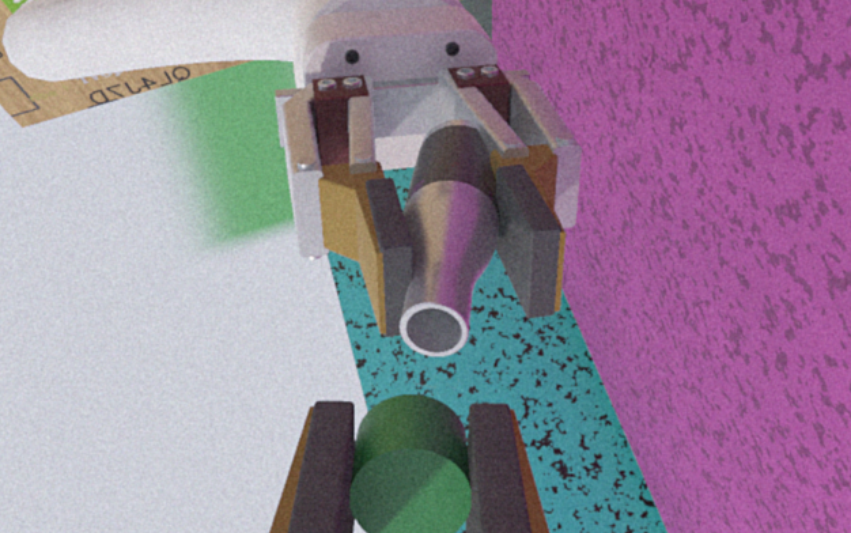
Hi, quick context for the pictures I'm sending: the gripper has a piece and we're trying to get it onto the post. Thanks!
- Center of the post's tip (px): (433, 330)
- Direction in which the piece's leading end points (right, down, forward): [0.00, -0.29, 0.96]
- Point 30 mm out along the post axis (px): (416, 443)
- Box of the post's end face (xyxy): [399, 303, 468, 357]
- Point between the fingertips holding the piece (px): (411, 459)
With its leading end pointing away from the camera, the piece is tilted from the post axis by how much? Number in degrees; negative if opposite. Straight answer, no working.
10
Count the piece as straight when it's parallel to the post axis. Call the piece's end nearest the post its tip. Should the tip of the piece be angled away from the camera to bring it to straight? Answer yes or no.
no
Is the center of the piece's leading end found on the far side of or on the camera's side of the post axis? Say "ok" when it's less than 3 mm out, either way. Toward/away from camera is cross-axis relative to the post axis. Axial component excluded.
Far side
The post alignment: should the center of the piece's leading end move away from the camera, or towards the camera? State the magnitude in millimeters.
4 mm towards
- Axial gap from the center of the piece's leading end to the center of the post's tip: 26 mm
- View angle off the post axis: 41°
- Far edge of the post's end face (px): (429, 356)
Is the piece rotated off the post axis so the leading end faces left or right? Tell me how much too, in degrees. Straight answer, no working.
6° left
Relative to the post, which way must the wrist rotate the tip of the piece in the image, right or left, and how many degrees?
Right, 6 degrees
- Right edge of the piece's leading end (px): (466, 446)
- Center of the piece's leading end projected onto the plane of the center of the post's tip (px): (426, 344)
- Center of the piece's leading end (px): (411, 440)
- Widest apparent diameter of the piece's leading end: 110 px
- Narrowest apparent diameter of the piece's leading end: 92 px
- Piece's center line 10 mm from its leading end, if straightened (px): (404, 486)
